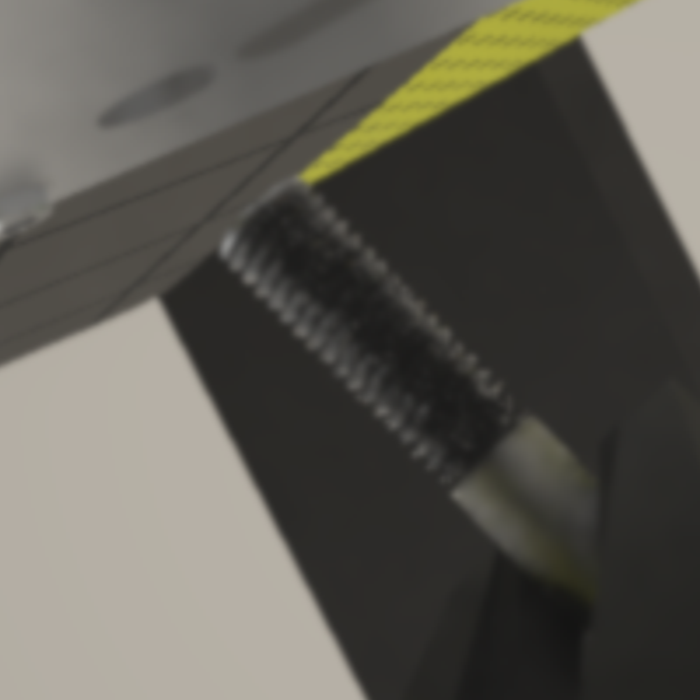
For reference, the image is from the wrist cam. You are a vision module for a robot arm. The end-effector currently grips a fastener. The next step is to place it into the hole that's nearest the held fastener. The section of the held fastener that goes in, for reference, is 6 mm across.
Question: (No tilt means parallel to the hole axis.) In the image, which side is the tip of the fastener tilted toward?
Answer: Left

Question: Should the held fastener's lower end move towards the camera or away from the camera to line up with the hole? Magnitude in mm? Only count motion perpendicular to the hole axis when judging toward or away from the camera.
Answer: 2.1 mm towards

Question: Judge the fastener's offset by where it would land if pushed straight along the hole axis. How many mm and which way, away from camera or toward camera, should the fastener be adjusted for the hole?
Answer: 2.1 mm toward the camera.

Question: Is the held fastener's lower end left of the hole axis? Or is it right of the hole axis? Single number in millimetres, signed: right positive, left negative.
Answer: 1.7

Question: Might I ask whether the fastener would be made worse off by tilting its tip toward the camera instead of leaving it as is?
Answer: No

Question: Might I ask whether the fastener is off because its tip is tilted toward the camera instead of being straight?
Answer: No

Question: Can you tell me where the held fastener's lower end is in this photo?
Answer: (259, 214)

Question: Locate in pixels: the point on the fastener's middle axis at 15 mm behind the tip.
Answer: (461, 422)

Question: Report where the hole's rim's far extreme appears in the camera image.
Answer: (168, 108)

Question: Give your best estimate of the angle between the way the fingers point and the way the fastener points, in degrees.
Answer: 72

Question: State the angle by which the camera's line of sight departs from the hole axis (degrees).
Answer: 78

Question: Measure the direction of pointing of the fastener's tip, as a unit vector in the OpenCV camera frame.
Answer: [-0.70, -0.72, 0.02]

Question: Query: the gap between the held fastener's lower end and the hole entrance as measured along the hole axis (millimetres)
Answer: 7.2

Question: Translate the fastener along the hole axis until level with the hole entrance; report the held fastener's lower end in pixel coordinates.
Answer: (195, 89)
